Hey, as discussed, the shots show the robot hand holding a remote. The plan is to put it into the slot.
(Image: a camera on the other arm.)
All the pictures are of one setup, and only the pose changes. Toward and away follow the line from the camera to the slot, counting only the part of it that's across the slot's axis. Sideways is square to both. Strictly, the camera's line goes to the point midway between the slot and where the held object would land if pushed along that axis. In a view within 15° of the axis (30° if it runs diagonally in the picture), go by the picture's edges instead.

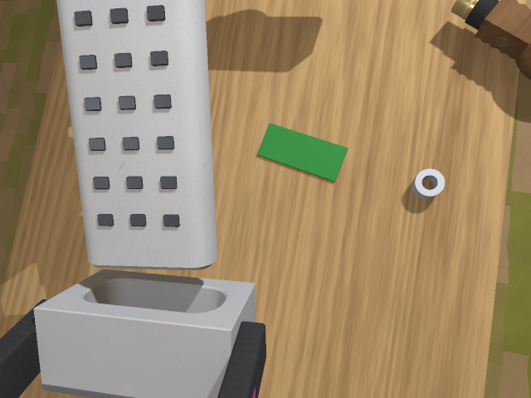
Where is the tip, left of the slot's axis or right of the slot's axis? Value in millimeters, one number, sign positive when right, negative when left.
-0.1
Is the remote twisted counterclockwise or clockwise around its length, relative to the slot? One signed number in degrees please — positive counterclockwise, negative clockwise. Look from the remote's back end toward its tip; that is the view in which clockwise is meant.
1.6
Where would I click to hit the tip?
(154, 262)
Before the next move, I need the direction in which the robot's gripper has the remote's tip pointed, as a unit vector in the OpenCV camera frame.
[0.02, 0.98, 0.19]
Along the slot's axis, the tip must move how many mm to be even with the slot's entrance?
10.0 mm

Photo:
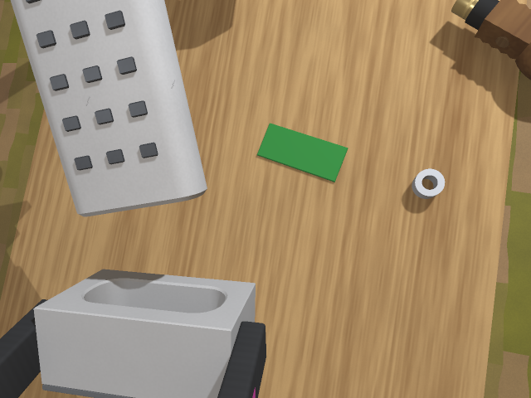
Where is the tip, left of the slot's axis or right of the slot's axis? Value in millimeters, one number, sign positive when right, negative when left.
-2.7
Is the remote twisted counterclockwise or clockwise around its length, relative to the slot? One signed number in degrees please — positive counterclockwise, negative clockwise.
0.0
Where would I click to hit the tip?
(143, 204)
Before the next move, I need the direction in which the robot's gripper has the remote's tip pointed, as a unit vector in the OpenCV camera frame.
[0.18, 0.96, 0.21]
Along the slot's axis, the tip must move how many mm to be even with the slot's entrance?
30.8 mm

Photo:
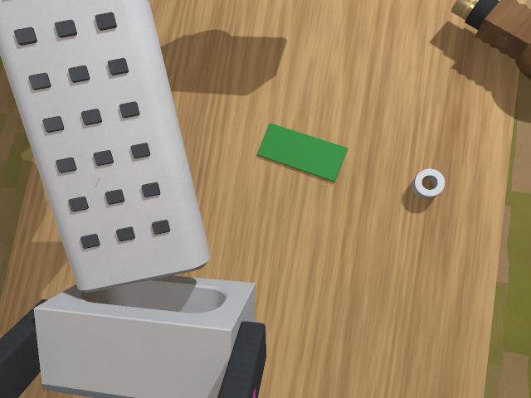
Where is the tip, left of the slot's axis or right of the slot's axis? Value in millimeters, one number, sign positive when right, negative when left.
-2.4
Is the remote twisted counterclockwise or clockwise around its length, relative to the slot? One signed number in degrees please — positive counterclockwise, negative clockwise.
12.8
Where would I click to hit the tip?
(147, 274)
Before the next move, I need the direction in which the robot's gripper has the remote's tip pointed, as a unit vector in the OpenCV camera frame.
[0.19, 0.96, 0.21]
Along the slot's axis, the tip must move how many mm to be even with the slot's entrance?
6.7 mm

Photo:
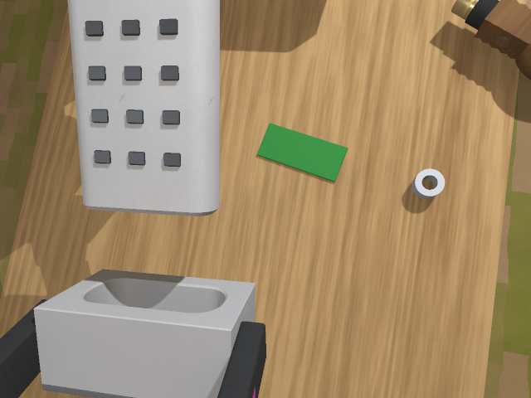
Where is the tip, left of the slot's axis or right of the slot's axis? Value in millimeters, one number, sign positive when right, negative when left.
0.0
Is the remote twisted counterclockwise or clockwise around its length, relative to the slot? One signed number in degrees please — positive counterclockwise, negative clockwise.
0.0
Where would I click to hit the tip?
(152, 209)
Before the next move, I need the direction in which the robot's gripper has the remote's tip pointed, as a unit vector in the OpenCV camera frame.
[-0.03, 0.98, 0.19]
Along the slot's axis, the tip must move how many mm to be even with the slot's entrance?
29.8 mm

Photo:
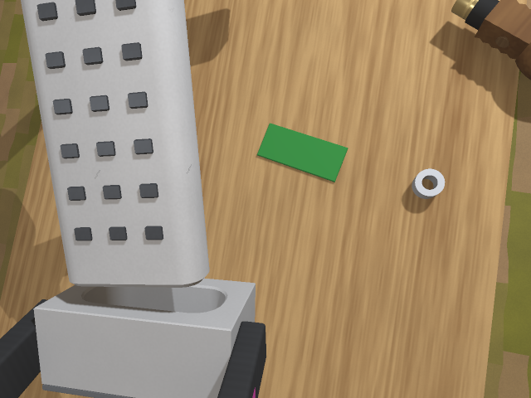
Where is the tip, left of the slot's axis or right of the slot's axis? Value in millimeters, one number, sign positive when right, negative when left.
-4.5
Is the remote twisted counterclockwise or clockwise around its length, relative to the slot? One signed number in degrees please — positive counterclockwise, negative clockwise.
-0.3
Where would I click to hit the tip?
(140, 278)
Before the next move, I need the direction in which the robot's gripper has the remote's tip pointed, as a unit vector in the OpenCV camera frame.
[0.06, 0.98, 0.18]
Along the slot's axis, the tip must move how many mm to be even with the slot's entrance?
8.8 mm

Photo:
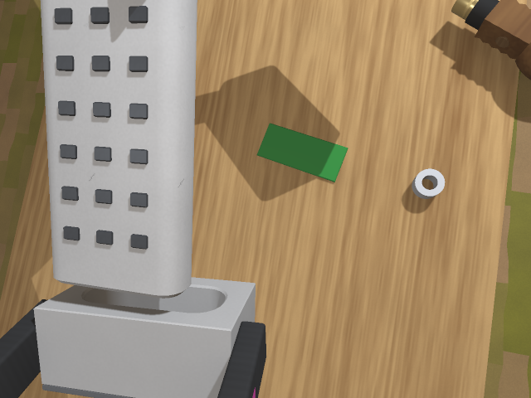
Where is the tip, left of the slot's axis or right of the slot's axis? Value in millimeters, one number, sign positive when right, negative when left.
-10.0
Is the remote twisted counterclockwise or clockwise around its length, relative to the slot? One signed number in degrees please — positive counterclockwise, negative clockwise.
-3.2
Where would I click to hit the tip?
(122, 283)
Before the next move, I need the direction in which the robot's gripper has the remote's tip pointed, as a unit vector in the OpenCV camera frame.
[-0.06, 0.98, 0.17]
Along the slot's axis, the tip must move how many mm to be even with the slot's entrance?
6.9 mm

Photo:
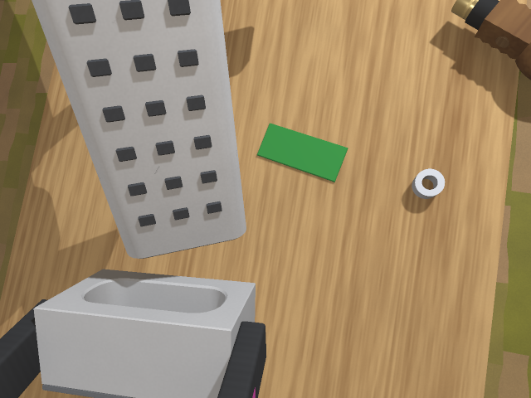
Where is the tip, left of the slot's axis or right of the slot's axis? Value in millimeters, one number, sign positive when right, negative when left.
12.1
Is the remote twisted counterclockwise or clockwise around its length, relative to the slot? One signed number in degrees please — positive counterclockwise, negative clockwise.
24.0
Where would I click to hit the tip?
(188, 238)
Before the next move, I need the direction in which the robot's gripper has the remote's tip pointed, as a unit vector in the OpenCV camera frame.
[0.05, 0.82, 0.57]
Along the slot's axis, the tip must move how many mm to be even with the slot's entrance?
15.4 mm

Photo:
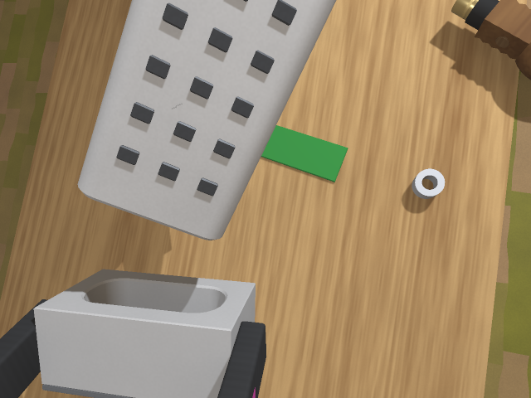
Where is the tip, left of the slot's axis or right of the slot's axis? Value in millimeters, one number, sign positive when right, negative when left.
0.7
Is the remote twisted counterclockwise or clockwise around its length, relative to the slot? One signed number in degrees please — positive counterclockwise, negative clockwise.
18.1
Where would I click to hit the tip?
(154, 211)
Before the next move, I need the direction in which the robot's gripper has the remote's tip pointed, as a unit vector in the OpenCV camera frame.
[-0.44, 0.84, 0.33]
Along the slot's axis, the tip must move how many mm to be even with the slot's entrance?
30.6 mm
